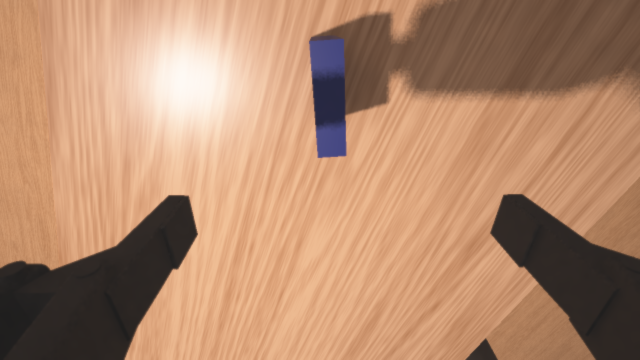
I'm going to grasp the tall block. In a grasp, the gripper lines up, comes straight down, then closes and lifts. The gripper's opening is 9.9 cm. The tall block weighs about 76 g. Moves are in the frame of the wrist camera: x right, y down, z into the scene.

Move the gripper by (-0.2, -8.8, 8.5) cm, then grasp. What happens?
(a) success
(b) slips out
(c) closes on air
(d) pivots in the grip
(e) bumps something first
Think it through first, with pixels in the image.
Open fingertips: (251, 57) and (410, 57)
Their height above the table: 4.3 cm
Way in: clear.
The fingers overlap it by 3.9 cm from their tips.
Width at the pads: 1.6 cm
Once gripped, the pads press on it head-on.
Weight: about 76 g
Center of mass: (326, 89), 2.0 cm horizontally from the middle of where it's gripped
The pads can hold that.
Answer: a

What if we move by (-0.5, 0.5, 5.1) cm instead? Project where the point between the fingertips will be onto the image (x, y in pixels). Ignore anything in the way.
(327, 212)

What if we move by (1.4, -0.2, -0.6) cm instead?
(393, 209)

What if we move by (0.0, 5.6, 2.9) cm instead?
(339, 336)

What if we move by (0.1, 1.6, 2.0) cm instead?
(343, 249)
